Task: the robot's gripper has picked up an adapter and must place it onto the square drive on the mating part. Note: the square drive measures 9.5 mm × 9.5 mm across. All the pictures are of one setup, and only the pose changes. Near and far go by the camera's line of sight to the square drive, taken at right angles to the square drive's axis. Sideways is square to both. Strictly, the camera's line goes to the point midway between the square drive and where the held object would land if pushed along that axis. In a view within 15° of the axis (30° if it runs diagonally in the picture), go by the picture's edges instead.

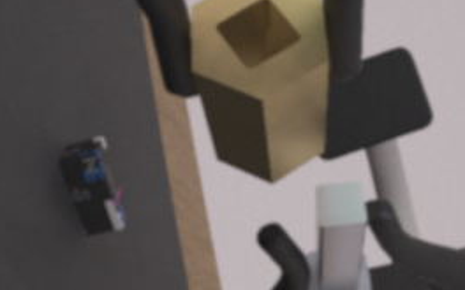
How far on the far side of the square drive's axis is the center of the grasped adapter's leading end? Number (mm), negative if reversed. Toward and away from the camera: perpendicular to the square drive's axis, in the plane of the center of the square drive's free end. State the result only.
9
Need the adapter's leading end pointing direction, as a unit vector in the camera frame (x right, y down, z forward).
[0.02, 0.32, 0.95]

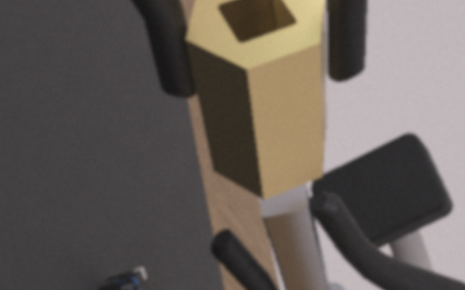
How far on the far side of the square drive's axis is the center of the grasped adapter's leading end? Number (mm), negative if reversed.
0
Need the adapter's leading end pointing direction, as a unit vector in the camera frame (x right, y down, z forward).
[0.05, 0.53, 0.84]

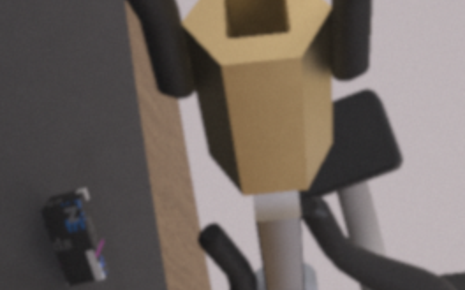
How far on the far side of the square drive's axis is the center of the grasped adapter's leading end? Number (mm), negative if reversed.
0
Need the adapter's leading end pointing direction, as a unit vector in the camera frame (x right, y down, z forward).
[0.05, 0.53, 0.84]

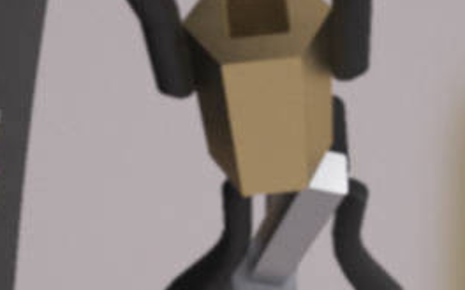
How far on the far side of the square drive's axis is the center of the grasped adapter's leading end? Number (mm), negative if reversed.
-5
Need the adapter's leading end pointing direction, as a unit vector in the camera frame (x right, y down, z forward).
[0.05, 0.53, 0.84]

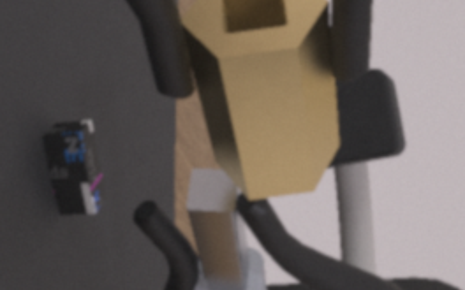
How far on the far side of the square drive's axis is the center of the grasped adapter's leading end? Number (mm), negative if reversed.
1
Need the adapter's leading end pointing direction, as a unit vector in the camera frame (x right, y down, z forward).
[0.09, 0.59, 0.80]

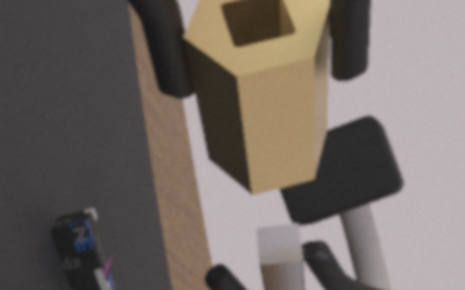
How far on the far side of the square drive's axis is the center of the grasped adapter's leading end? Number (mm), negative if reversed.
5
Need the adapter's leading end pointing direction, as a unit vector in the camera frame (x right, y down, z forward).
[0.03, 0.48, 0.88]

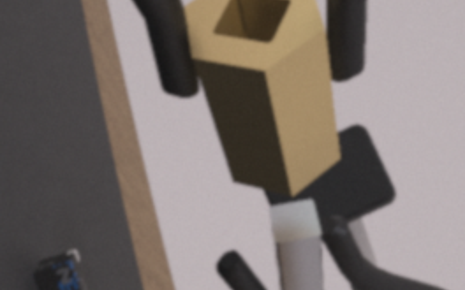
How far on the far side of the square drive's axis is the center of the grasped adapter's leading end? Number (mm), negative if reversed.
3
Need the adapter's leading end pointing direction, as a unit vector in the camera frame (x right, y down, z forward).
[0.12, 0.51, 0.85]
